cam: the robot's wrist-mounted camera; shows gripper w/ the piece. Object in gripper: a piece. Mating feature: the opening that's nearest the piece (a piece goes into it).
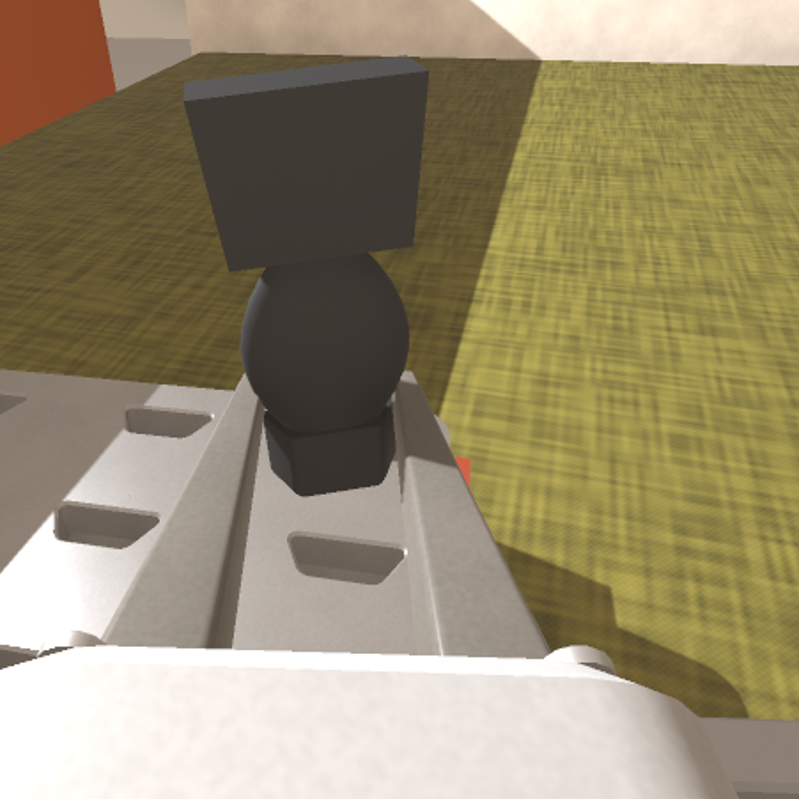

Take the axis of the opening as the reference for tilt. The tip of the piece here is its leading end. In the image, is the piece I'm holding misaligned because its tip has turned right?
Yes

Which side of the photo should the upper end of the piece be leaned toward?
The right.

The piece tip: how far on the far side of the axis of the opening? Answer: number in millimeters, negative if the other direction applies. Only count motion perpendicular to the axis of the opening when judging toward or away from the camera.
-6

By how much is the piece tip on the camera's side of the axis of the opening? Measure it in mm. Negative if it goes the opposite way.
+6

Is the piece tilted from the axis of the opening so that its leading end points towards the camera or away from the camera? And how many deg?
towards, 1 degree

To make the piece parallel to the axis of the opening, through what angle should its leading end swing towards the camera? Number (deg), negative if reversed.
-1

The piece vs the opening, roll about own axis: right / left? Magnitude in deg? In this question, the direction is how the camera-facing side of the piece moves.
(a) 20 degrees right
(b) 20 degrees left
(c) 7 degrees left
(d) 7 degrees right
a

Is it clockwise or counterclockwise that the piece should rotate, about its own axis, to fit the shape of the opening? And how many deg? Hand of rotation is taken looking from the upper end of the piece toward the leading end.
clockwise, 20 degrees
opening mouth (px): (344, 558)
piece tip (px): (337, 475)
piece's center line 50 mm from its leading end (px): (311, 182)
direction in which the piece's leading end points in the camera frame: [0.09, 0.82, 0.57]
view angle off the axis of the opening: 41 degrees
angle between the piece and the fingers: 89 degrees
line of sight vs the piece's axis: 49 degrees
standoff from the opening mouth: 28 mm
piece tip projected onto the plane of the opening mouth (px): (339, 581)
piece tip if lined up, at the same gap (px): (342, 452)
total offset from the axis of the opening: 6 mm
